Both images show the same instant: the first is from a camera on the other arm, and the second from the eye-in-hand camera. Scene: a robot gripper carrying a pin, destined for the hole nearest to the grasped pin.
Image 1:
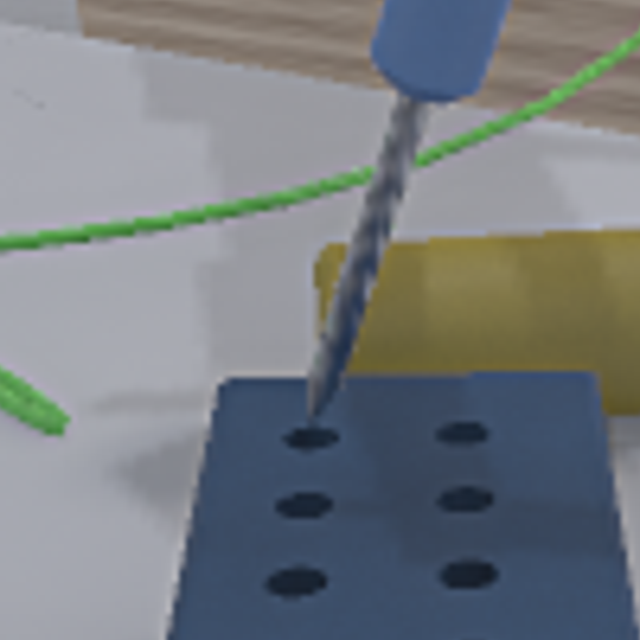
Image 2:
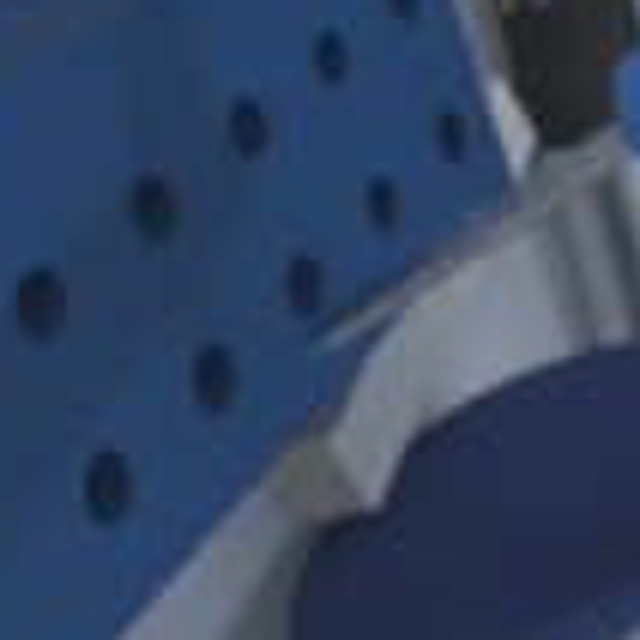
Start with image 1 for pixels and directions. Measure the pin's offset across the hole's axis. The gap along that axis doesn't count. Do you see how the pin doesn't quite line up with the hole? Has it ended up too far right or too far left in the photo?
It's ended up too far right.

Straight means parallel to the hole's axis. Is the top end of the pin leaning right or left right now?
Right

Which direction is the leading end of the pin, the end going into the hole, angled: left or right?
left

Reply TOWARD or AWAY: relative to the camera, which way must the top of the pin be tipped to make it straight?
AWAY

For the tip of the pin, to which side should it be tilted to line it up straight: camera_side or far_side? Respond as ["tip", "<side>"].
["tip", "camera_side"]

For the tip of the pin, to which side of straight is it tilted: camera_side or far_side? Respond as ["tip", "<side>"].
["tip", "far_side"]
